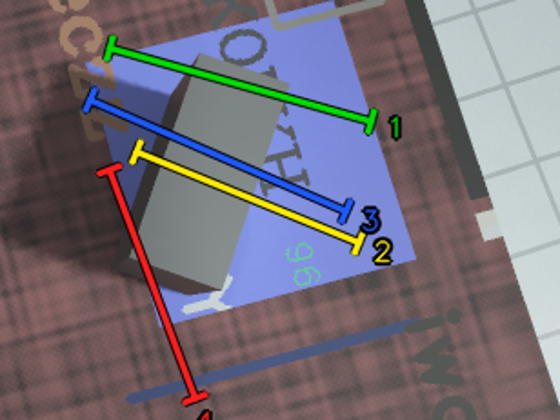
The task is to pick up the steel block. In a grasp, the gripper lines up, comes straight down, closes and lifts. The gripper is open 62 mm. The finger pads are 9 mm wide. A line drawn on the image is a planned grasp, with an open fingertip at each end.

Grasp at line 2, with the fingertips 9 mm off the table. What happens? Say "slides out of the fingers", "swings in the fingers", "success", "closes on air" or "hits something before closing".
success
